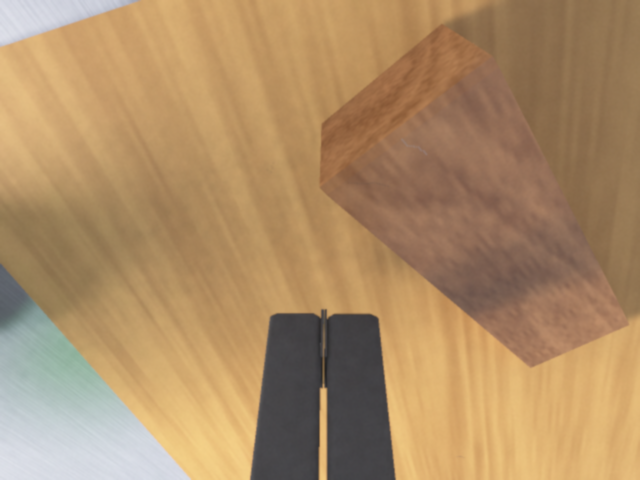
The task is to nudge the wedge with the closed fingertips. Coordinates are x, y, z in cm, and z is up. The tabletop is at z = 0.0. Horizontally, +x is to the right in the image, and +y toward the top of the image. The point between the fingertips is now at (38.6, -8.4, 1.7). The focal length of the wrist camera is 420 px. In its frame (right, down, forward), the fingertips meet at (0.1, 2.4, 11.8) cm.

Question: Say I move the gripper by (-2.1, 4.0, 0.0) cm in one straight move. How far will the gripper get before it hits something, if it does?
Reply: All the way

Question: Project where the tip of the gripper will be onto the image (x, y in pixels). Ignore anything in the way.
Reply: (231, 202)

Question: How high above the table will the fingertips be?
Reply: 1.7 cm
